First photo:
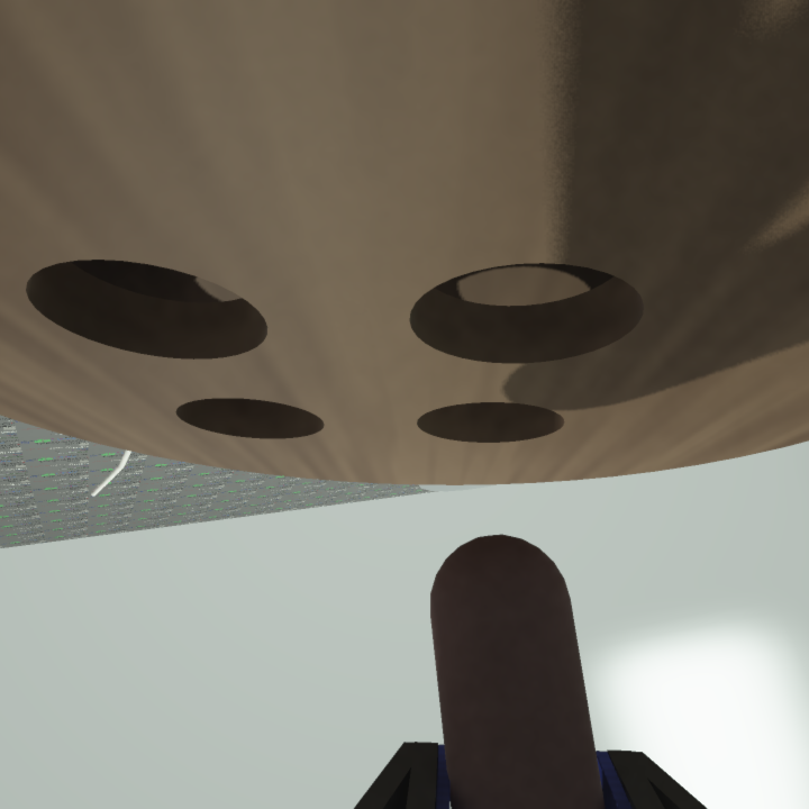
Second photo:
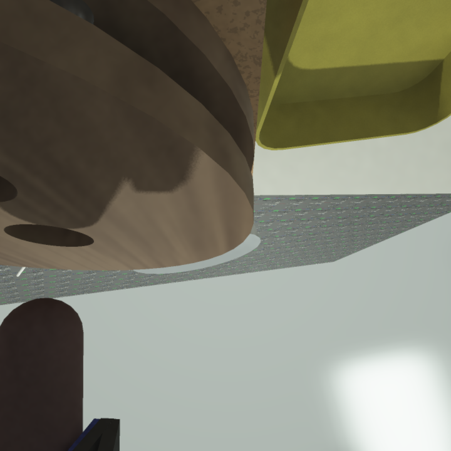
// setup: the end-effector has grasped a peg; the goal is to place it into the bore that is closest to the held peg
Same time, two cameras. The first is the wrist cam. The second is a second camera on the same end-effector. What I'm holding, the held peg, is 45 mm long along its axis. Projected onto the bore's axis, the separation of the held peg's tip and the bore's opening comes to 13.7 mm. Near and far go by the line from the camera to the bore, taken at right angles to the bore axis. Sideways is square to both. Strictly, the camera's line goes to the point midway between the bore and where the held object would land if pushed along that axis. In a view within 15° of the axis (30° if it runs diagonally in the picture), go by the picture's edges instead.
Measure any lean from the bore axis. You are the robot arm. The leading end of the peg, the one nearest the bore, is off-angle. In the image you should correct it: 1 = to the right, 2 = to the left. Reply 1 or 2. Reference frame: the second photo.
1
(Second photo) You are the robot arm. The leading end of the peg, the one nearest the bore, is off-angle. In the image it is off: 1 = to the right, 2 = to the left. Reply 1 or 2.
2
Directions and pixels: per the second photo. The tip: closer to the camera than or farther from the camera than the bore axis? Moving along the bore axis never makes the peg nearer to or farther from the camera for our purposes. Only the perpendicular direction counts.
Farther
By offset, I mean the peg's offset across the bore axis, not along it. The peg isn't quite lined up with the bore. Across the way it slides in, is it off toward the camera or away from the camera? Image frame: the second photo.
away
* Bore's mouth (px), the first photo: [489, 424]
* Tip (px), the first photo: [490, 536]
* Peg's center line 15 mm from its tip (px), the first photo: [507, 667]
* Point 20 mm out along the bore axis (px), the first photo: [491, 589]
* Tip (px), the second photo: [43, 298]
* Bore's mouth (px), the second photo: [51, 236]
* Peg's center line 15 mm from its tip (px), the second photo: [40, 372]
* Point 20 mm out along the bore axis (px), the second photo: [33, 328]
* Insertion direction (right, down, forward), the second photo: [0.03, -0.95, 0.31]
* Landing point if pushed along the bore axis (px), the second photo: [54, 238]
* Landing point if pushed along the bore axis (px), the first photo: [488, 427]
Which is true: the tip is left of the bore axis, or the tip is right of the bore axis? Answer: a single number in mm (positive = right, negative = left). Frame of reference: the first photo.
-0.1
